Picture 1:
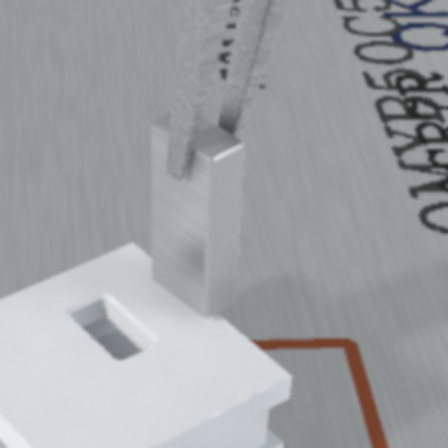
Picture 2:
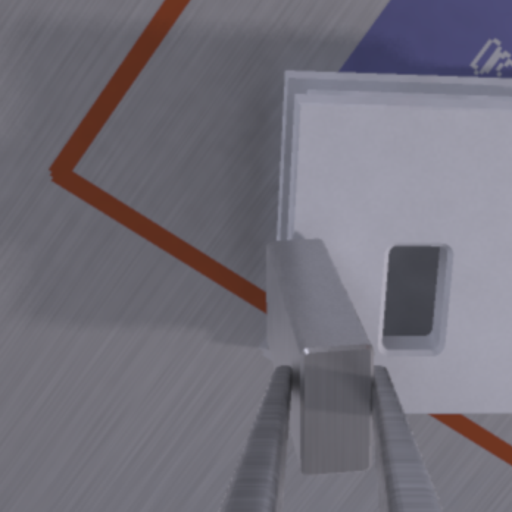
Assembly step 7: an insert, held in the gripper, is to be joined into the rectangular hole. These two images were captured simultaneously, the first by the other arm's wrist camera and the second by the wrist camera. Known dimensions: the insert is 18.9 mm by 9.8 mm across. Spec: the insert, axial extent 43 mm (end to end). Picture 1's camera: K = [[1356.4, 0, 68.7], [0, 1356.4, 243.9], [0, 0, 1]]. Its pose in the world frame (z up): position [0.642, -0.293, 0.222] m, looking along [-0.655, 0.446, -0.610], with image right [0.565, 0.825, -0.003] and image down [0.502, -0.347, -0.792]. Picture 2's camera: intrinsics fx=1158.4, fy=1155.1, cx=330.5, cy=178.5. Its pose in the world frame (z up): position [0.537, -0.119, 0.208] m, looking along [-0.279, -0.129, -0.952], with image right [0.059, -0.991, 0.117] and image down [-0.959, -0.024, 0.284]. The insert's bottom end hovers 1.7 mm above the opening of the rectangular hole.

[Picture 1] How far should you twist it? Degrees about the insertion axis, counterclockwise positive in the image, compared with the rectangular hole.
-3
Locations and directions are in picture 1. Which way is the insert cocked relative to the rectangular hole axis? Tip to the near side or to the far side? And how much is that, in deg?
Far side, 2°
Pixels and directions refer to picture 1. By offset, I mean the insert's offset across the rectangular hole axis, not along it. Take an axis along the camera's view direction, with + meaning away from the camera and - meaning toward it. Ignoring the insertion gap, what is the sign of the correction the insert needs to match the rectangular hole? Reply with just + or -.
-
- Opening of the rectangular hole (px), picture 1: (111, 325)
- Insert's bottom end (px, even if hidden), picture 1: (193, 289)
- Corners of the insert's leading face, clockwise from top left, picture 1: (152, 278), (181, 262), (235, 301), (205, 319)
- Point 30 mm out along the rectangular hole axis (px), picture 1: (114, 215)
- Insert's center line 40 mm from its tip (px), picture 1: (197, 142)
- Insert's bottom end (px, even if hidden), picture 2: (295, 291)
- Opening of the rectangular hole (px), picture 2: (415, 300)
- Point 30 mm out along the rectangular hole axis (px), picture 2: (453, 378)
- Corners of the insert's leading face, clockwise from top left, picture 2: (268, 242), (321, 240), (321, 339), (269, 342)
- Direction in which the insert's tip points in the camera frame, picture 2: [-0.16, -0.28, 0.95]
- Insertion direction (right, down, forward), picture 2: [-0.12, -0.28, 0.95]
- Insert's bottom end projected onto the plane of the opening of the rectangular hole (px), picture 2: (294, 288)
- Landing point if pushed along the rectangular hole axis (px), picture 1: (192, 295)
